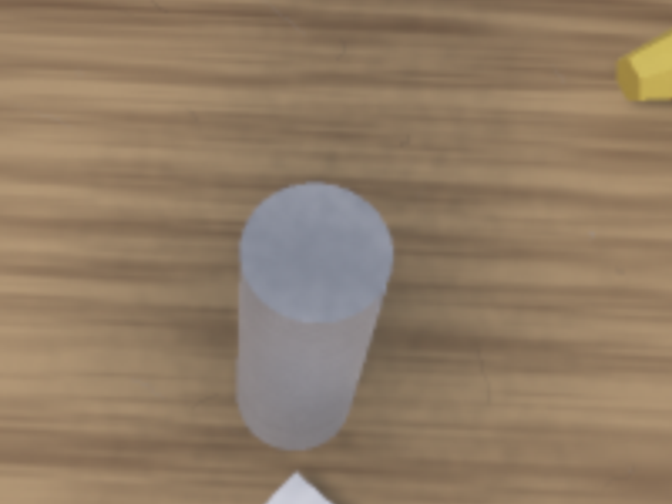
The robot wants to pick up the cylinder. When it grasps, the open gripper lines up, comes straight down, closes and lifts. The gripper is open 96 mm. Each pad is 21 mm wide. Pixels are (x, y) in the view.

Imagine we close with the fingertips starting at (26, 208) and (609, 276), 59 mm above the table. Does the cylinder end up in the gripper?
Yes
